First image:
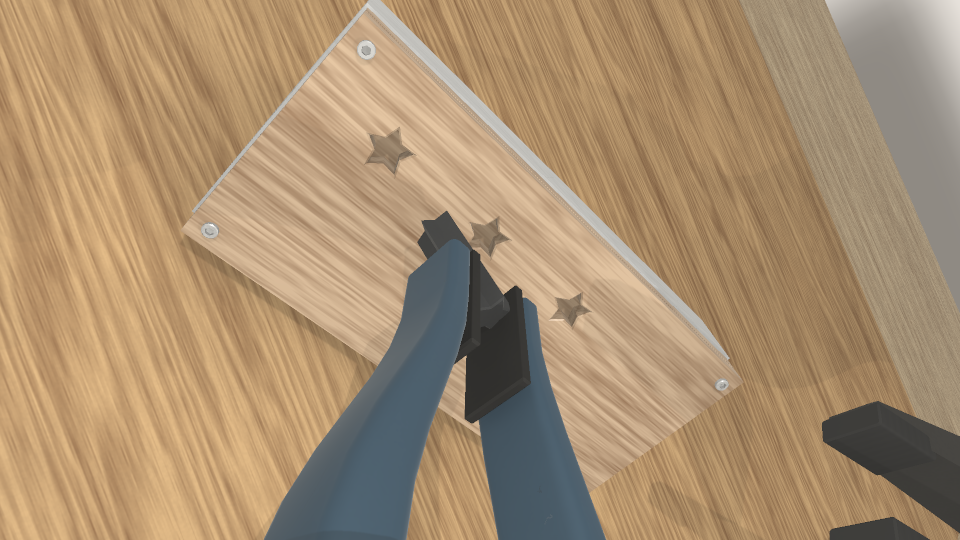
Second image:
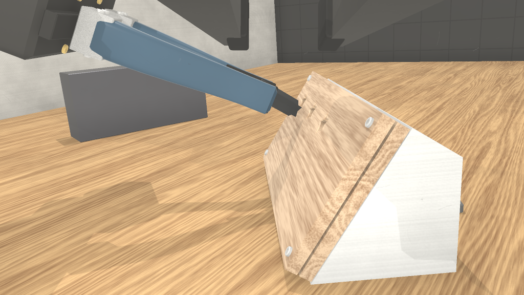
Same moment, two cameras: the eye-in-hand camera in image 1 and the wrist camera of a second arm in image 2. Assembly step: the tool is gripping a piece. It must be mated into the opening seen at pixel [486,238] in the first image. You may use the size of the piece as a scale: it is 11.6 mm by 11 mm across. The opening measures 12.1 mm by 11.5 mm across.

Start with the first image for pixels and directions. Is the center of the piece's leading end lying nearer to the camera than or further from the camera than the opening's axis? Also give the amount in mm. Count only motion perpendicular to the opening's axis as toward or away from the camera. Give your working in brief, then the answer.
The first image: tip at (435, 228), opening at (486, 238)
The second image: tip at (295, 109), opening at (311, 111)
Let g be the gap along the axis, d the offset away from the first image's camera, and s the offset to the right in the first image
s ≈ -13.1 mm
In the first image it looks -5.4 mm out along the axis: 0.45 g + 0.89 d + 0.08 s = -5.4
In the second image it looks 9.5 mm out along the axis: 0.97 g - 0.17 d - 0.16 s = 9.5
Solving: g = 6.2 mm, d = -8.0 mm
So: 8.0 mm nearer
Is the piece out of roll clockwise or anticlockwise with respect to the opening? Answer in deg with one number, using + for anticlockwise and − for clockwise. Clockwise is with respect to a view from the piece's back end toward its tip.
1
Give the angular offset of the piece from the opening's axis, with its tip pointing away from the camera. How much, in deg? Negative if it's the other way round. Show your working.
Tip at (435, 228)
30 mm back along its center line: (486, 308)
If it were straight, that would be at (439, 286)
The difference has a component of 36.5 px further from the camera
At about 3.81 px/mm, that's 36.5 / 3.81 = 9.6 mm
Its back end leans asin(9.6 / 30) = 19° that way, so its tip points nearer to the camera
So: -19
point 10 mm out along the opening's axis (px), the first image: (490, 254)
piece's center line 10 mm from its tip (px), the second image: (284, 103)
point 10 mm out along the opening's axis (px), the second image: (297, 103)
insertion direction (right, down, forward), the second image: [0.87, 0.46, 0.17]
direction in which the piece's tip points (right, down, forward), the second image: [0.72, 0.33, 0.60]
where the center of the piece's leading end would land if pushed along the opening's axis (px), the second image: (303, 114)
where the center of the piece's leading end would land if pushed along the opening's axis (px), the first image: (435, 218)
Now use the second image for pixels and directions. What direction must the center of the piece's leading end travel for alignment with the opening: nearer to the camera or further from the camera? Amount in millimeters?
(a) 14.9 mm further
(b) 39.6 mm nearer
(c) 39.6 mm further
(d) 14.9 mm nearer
d
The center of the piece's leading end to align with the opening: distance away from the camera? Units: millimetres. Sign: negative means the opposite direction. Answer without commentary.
-14.9
